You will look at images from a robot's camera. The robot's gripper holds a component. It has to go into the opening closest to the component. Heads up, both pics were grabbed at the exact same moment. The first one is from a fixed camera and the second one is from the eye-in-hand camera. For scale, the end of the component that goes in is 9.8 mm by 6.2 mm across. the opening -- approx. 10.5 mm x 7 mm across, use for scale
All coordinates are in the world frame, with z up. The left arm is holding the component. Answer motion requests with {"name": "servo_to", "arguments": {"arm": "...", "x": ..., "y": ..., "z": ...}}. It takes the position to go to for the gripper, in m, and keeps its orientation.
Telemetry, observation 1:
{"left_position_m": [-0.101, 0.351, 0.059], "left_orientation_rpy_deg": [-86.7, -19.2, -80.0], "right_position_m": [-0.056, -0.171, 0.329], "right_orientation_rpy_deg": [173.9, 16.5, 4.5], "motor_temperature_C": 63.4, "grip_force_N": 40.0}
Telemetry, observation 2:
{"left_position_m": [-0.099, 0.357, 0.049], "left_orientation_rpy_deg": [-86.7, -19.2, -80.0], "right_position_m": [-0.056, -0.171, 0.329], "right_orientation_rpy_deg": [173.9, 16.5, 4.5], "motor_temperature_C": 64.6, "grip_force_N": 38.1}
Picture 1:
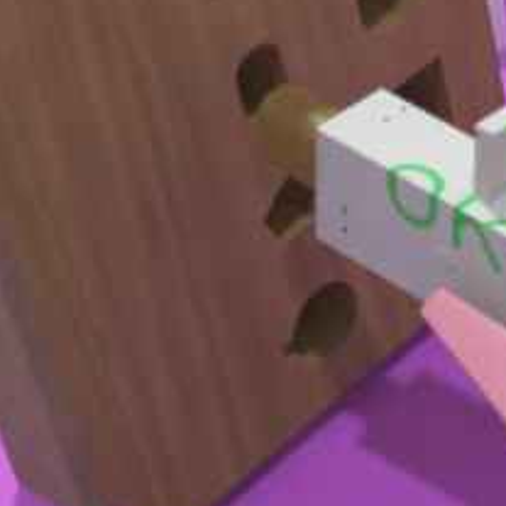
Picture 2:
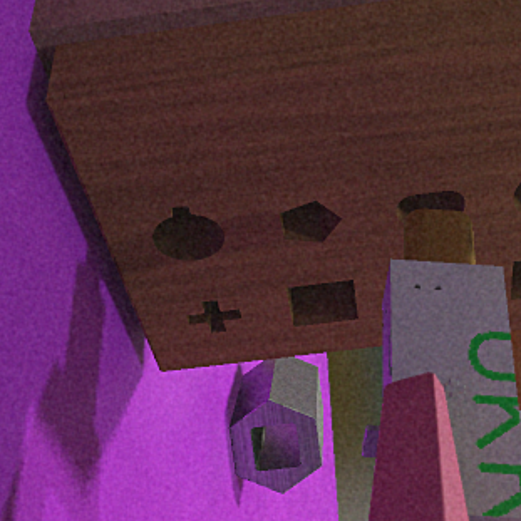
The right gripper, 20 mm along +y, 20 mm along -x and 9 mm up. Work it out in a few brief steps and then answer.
Now at [-0.056, -0.171, 0.329]
Move by [-0.020, 0.020, 0.009]
x: -0.056 - 0.020 = -0.076
y: -0.171 + 0.020 = -0.151
z: 0.329 + 0.009 = 0.338
Answer: {"name": "servo_to", "arguments": {"arm": "right", "x": -0.076, "y": -0.151, "z": 0.338}}

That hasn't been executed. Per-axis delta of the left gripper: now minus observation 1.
[0.002, 0.006, -0.010]
